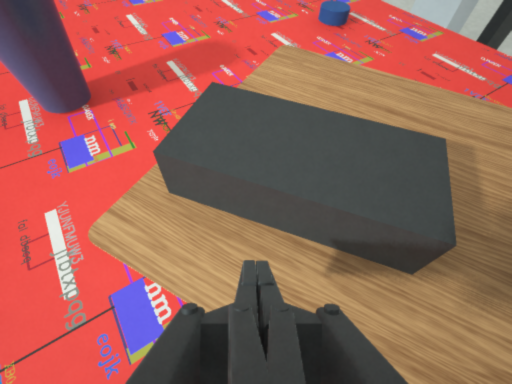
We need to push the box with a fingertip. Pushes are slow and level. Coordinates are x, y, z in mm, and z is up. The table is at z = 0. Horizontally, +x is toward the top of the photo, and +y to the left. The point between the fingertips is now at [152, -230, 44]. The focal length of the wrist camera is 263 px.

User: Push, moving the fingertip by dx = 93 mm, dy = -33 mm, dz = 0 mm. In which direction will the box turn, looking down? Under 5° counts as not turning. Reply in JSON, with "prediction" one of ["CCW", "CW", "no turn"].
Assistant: {"prediction": "no turn"}
